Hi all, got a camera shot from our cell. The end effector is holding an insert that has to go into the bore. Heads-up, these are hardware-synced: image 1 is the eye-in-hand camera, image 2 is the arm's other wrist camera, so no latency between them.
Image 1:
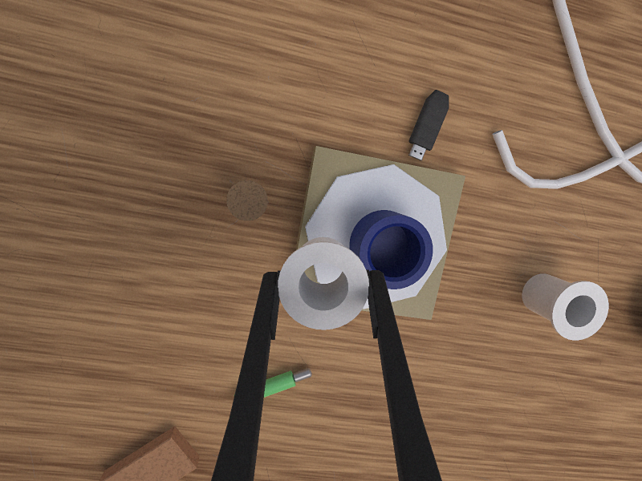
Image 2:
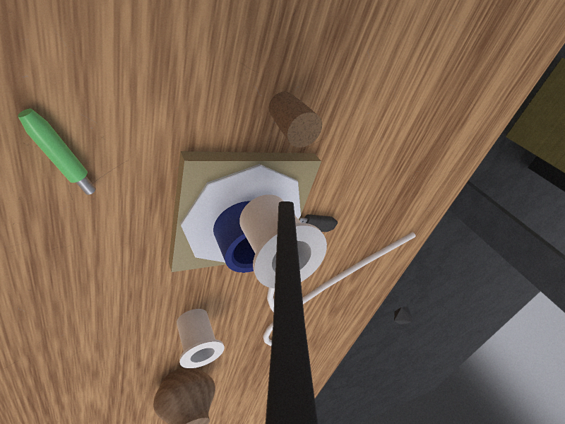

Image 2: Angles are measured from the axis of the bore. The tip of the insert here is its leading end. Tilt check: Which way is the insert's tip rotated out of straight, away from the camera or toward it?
The tip is rotated 8° away from the camera.

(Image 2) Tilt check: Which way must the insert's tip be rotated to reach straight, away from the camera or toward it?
The tip must be rotated 8° toward the camera.

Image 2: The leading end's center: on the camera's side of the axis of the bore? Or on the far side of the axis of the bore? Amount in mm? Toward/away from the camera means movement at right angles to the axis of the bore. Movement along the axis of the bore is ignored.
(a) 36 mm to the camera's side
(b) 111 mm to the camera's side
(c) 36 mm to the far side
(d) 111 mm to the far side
a

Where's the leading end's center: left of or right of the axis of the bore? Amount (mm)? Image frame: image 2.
right, 13 mm

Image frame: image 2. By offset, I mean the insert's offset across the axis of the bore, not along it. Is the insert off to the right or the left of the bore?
It's off to the right.
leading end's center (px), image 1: [323, 264]
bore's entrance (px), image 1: [396, 252]
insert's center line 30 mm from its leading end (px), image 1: [323, 284]
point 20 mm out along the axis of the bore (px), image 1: [411, 262]
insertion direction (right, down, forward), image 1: [-0.14, -0.18, 0.97]
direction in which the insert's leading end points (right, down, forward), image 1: [0.00, -0.20, 0.98]
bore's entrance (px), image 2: [255, 251]
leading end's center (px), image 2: [263, 216]
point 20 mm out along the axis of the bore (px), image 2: [268, 276]
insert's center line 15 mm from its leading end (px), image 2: [275, 233]
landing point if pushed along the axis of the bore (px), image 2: [255, 202]
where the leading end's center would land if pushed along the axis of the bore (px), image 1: [319, 258]
